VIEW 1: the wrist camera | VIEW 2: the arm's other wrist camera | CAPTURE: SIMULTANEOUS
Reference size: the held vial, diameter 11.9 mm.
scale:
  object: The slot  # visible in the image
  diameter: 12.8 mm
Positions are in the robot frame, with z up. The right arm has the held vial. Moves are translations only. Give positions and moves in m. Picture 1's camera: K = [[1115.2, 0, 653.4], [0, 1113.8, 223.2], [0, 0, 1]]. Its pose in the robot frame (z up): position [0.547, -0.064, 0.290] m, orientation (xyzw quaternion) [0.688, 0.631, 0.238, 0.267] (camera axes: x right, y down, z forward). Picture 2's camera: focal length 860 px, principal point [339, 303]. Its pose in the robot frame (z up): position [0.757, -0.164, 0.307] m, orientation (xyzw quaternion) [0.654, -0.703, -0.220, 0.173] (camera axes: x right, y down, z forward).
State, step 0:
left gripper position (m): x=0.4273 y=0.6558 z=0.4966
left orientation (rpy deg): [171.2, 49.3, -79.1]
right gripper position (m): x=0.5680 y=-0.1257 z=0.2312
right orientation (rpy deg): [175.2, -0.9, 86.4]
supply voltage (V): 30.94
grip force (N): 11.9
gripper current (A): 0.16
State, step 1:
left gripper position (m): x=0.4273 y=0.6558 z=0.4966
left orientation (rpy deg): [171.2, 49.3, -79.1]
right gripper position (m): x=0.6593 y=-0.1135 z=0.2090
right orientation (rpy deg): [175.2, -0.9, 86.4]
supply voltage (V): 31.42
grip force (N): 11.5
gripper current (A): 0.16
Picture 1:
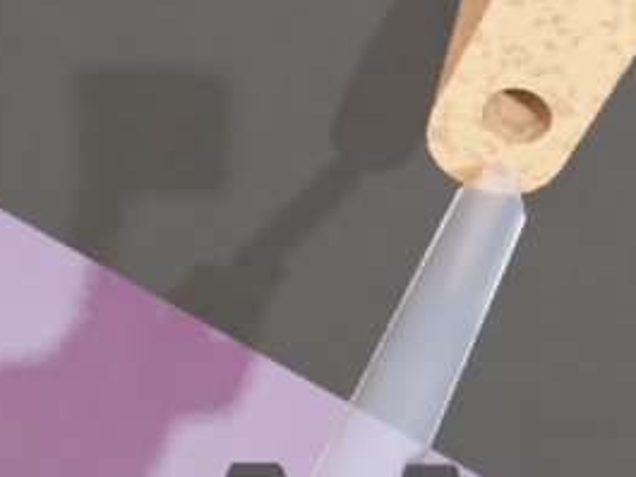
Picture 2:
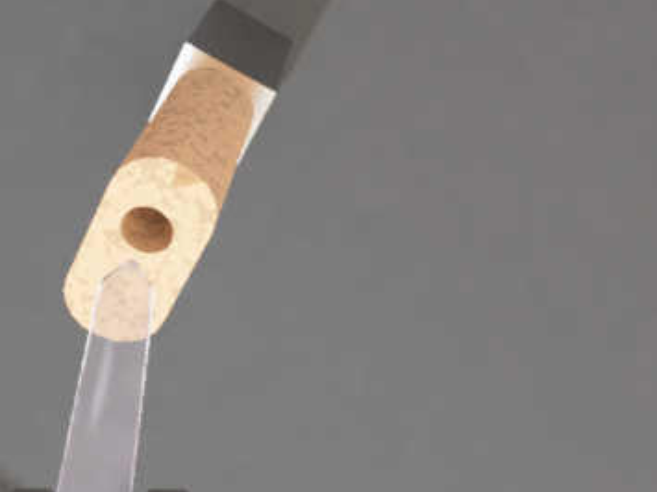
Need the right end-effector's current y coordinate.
-0.1135 m
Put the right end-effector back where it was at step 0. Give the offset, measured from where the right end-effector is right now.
x=-0.0913 y=-0.0122 z=0.0222
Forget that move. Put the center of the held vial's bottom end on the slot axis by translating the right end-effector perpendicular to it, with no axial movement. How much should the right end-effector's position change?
x=0.0000 y=0.0002 z=0.0000
